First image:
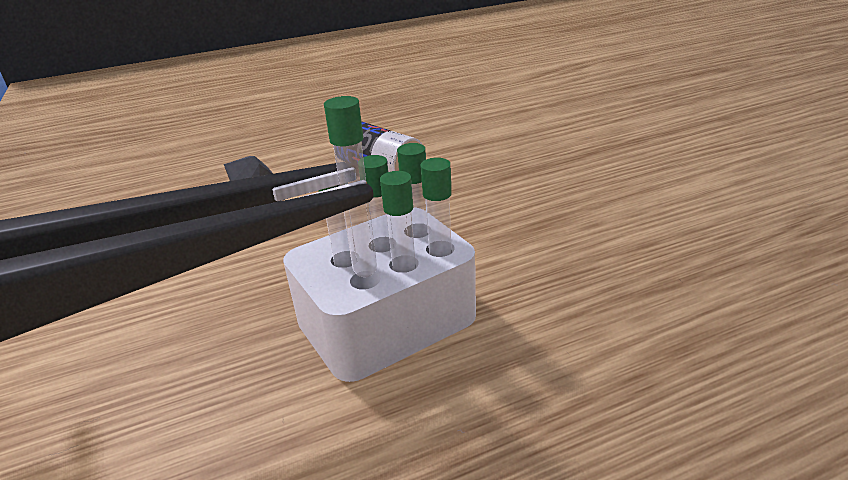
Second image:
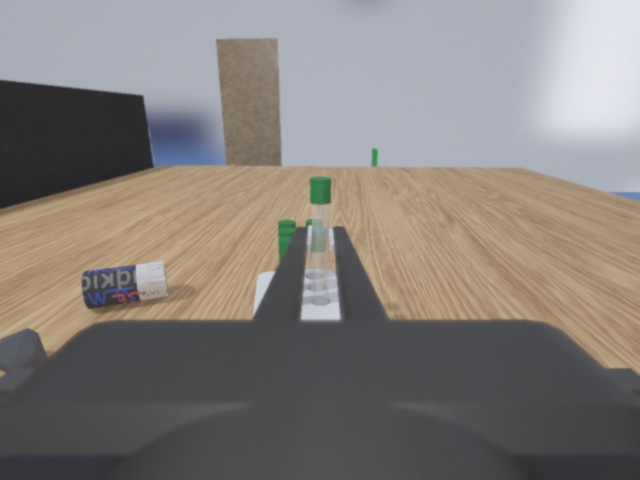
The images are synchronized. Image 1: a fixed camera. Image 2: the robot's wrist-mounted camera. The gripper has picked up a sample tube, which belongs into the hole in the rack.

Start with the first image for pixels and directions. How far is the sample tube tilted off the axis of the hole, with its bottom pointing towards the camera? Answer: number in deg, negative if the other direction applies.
0.0
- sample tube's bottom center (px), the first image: [366, 274]
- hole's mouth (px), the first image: [365, 280]
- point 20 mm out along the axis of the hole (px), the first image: [358, 232]
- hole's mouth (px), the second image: [320, 301]
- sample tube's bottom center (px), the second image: [320, 297]
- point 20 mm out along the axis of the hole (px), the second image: [320, 266]
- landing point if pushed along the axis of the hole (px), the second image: [320, 300]
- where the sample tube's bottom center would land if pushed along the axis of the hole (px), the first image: [366, 279]
